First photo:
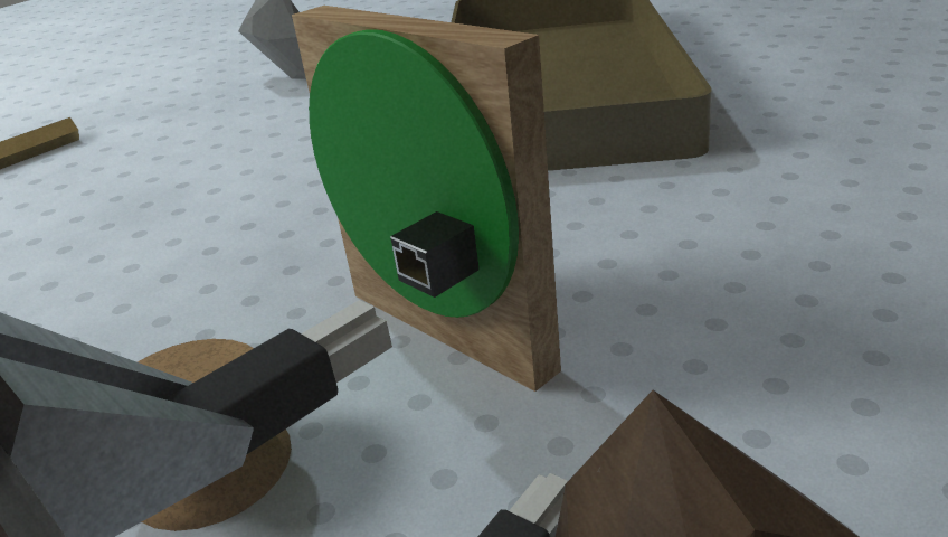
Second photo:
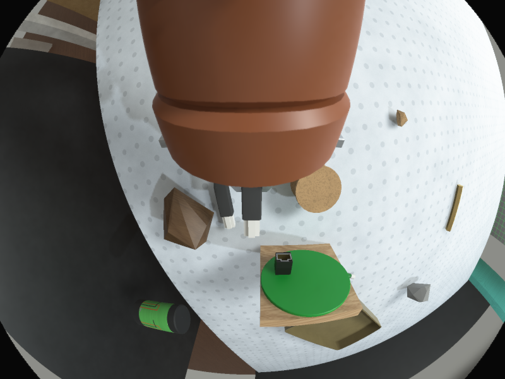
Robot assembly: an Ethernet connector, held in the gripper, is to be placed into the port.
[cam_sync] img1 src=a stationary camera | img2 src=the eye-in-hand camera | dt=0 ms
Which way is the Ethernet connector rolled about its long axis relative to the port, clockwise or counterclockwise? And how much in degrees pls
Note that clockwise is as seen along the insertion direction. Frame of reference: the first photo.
Counterclockwise, 2°
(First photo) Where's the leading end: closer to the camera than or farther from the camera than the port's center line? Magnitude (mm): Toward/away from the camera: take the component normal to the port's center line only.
Closer, 31 mm
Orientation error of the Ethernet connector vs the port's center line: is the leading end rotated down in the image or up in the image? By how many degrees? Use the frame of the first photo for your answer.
0°
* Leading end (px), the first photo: [372, 324]
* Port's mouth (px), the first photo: [411, 267]
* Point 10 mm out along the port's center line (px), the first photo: [382, 283]
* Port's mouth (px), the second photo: [283, 256]
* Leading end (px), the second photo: [251, 234]
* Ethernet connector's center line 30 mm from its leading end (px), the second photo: [251, 197]
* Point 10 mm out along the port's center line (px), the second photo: [284, 248]
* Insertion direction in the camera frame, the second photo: [0.00, 0.95, 0.32]
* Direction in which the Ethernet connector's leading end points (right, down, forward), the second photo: [0.00, 0.95, 0.32]
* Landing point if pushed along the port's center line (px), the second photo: [251, 266]
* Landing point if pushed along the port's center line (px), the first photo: [484, 256]
